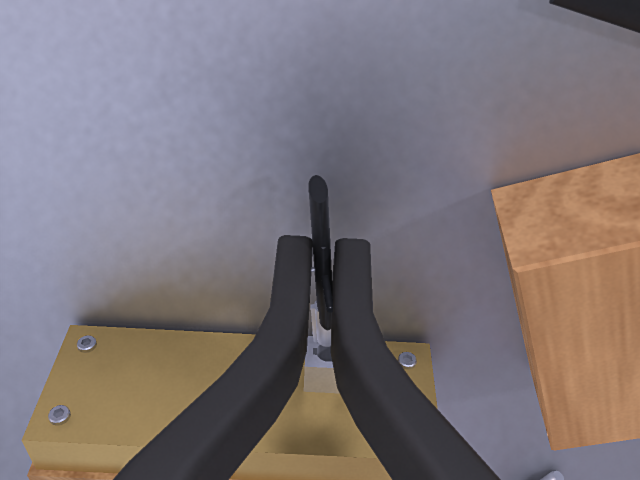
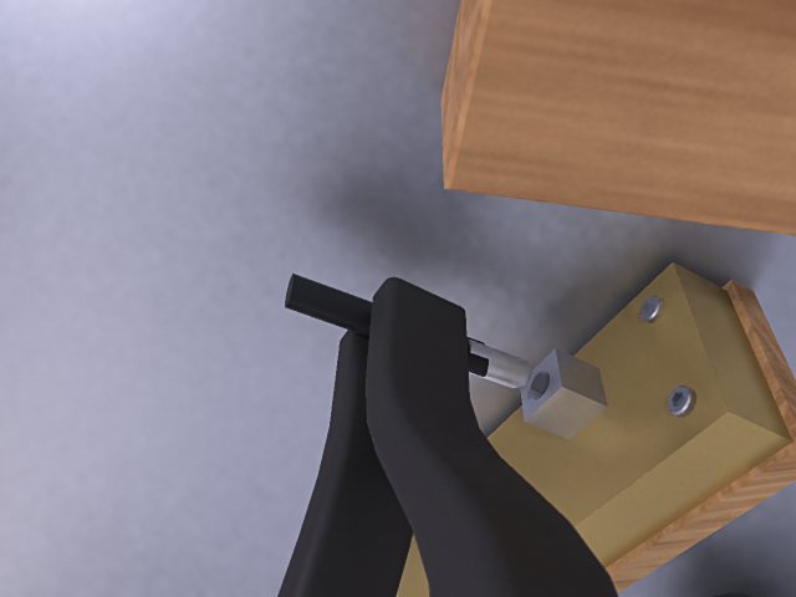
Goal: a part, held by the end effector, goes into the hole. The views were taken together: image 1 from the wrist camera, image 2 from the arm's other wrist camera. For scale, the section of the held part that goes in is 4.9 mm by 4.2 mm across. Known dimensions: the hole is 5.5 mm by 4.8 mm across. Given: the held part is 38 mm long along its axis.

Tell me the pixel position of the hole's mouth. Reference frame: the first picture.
(328, 352)
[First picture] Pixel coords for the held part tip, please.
(327, 340)
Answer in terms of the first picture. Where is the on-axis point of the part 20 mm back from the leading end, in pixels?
(322, 269)
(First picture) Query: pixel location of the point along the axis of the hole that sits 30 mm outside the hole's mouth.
(337, 242)
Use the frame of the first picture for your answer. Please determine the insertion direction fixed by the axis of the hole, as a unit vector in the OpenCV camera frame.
[-0.04, 0.74, 0.67]
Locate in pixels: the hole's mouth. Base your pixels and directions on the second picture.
(539, 384)
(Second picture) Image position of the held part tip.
(526, 374)
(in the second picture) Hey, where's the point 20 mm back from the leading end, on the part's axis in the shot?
(407, 332)
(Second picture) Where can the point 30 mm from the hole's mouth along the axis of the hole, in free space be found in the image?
(365, 308)
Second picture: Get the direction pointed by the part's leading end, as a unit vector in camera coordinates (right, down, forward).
[0.91, 0.33, 0.26]
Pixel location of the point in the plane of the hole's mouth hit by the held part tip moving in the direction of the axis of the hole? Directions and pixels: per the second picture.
(537, 379)
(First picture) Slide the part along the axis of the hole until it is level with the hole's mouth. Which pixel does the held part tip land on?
(326, 347)
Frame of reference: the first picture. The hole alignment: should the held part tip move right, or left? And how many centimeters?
0.0 cm
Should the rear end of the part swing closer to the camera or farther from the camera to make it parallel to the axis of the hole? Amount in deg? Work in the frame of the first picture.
0°
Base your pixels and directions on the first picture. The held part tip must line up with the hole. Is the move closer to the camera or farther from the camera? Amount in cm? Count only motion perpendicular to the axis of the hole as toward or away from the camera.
0.1 cm closer
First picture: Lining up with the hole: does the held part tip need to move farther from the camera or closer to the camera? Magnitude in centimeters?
0.1 cm closer
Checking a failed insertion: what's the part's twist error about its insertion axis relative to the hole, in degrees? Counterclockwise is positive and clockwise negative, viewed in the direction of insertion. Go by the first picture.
8°
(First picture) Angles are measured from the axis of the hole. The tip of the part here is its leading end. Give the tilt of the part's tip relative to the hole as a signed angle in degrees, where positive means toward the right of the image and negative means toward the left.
+5°
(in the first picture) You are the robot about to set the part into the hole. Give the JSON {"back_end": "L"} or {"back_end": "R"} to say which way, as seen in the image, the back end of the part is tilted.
{"back_end": "L"}
